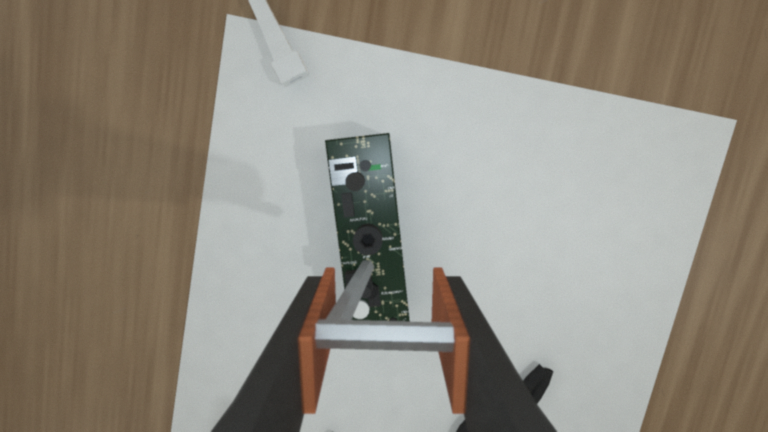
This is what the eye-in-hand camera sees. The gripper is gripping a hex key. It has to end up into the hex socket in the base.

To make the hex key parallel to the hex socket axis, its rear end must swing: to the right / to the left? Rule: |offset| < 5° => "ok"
ok
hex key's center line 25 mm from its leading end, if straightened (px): [363, 290]
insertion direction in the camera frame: [0.00, -0.14, 0.99]

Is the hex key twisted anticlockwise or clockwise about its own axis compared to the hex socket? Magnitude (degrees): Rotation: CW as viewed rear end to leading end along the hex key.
clockwise, 6°
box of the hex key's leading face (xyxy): [359, 260, 373, 273]

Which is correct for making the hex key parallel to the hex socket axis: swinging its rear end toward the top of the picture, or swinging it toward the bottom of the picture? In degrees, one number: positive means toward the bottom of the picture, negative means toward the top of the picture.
4

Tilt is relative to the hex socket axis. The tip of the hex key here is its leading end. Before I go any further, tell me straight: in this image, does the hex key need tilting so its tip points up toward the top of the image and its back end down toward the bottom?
Yes
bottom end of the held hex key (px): [366, 266]
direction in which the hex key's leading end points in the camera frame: [0.06, -0.07, 1.00]
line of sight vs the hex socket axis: 12°

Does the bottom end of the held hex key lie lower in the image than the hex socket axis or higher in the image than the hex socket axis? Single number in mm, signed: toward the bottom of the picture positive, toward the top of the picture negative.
4.3
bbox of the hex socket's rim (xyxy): [361, 234, 374, 247]
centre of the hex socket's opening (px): [367, 240]
